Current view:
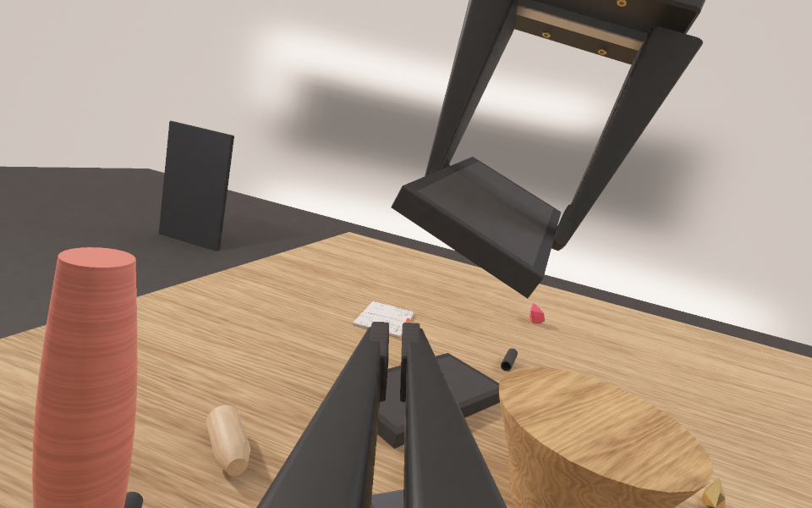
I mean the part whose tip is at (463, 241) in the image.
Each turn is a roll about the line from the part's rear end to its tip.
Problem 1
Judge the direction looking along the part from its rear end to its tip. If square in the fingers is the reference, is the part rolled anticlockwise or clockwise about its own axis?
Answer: anticlockwise
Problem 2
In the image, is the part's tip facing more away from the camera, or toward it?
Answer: toward
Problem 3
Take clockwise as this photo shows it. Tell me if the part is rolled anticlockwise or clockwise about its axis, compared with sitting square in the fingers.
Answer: clockwise
